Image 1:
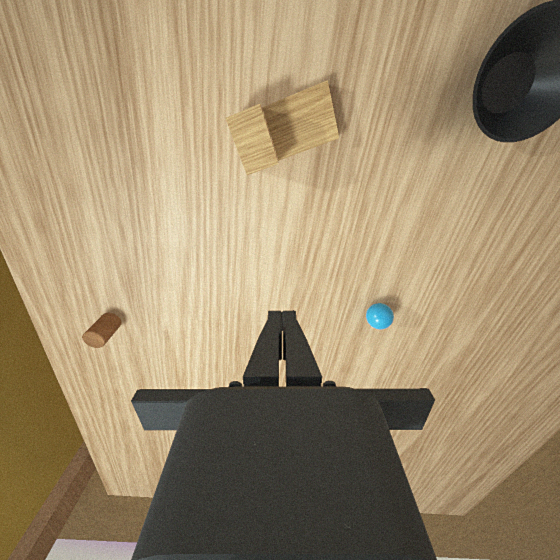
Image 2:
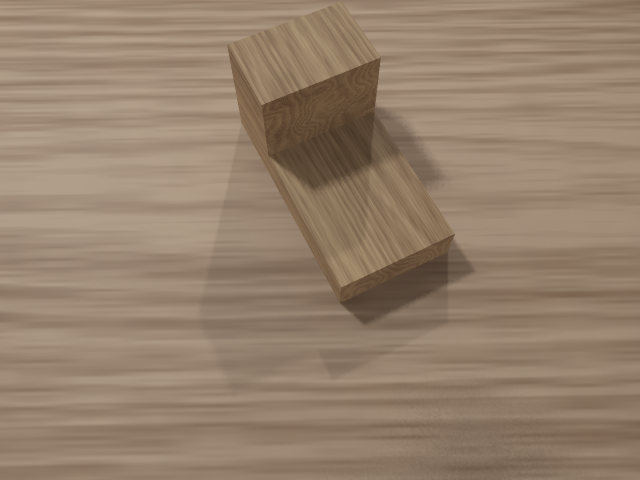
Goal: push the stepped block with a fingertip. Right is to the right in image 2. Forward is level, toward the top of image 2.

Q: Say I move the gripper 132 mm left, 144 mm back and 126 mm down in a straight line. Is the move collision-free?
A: Yes.
